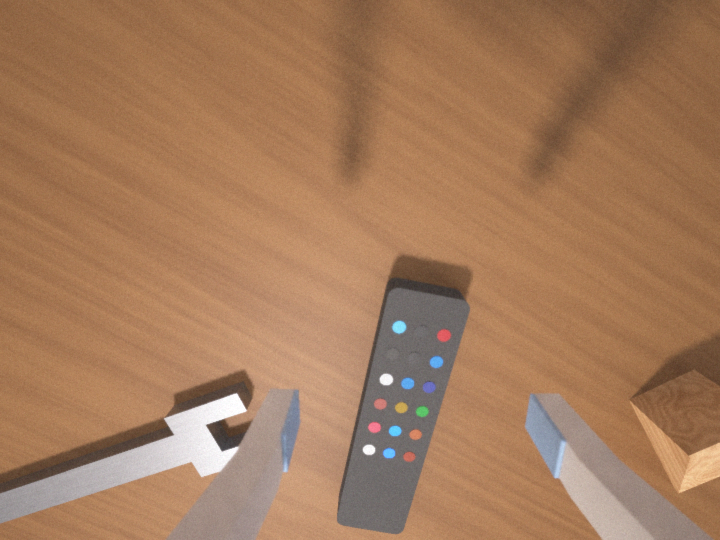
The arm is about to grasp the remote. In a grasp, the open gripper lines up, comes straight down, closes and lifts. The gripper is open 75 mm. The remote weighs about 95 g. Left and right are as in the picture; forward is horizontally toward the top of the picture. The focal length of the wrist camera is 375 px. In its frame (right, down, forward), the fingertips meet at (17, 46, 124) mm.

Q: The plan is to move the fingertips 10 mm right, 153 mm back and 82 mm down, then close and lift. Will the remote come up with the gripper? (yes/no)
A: no

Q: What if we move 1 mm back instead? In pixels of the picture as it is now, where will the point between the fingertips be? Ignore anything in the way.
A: (412, 409)

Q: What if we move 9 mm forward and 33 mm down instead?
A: (404, 335)

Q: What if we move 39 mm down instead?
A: (402, 349)

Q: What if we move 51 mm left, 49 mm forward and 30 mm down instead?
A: (272, 241)

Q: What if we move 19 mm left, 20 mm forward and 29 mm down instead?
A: (358, 316)

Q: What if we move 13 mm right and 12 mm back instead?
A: (448, 439)

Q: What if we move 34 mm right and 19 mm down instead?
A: (498, 376)

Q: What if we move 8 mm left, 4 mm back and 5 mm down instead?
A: (386, 409)
